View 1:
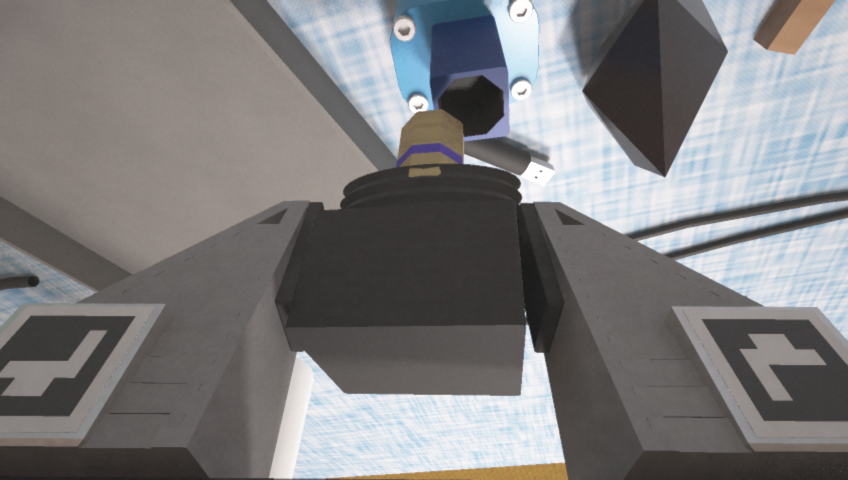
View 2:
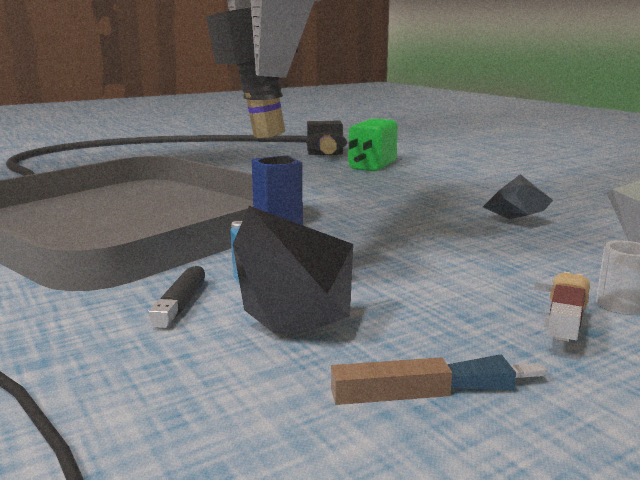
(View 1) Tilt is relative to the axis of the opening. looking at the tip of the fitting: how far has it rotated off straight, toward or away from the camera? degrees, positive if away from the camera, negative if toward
-8°
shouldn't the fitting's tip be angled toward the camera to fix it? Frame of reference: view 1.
no
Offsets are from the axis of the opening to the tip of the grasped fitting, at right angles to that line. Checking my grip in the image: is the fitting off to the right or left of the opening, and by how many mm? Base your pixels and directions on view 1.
Left, 9.3 mm
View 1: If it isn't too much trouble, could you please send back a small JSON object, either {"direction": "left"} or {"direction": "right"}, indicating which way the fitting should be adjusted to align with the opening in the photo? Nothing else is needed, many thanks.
{"direction": "right"}
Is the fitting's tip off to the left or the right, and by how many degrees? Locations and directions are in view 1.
The right, 3°
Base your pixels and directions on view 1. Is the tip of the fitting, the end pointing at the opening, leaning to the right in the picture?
Yes
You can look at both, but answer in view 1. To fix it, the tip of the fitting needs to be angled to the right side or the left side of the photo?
It needs to be angled to the left side.
